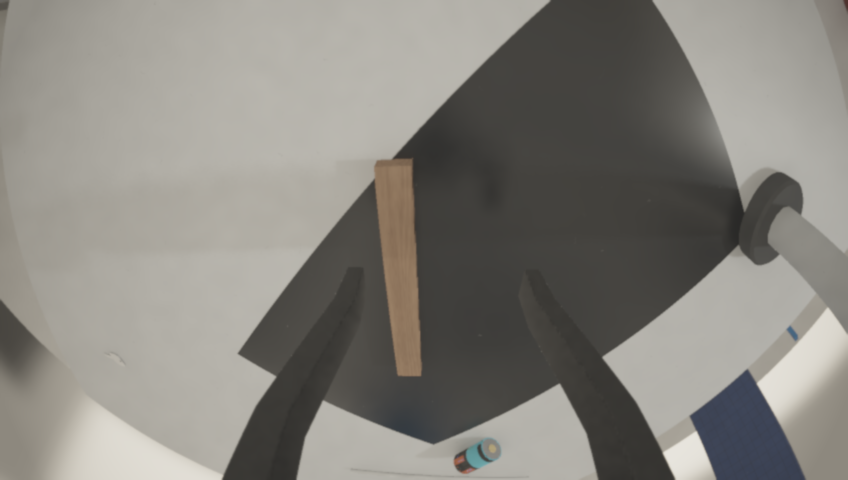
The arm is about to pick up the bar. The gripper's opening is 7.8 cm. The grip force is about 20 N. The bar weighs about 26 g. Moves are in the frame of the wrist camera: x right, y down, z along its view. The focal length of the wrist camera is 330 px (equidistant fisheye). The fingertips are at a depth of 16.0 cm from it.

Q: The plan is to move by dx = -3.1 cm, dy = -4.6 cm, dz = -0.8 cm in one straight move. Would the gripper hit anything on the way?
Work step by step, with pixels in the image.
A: Path of the gripper's tip: (444, 283) to (378, 187)
Height above the table: 5.0 cm to 3.4 cm
Nothing is in the way.
Answer: No.

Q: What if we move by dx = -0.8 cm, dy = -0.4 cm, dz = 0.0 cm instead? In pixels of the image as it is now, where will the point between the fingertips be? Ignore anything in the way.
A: (428, 275)

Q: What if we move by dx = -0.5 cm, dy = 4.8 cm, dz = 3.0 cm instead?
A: (431, 355)

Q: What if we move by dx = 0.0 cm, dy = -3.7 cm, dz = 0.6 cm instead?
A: (443, 208)
